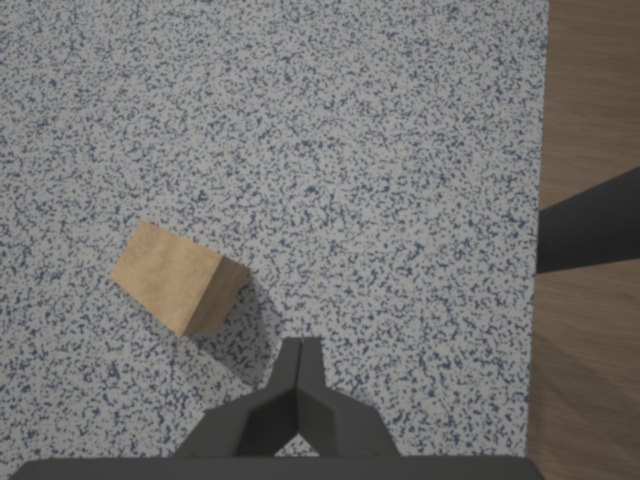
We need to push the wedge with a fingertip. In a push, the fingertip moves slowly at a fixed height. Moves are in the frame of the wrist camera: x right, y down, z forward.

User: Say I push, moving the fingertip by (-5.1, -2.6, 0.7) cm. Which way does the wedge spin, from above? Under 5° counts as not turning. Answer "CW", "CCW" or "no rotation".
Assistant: no rotation

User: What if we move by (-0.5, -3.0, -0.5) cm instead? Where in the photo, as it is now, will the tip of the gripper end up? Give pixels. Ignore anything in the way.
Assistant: (288, 280)

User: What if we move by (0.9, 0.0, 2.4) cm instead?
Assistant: (326, 338)

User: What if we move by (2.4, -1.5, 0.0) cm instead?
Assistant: (365, 319)
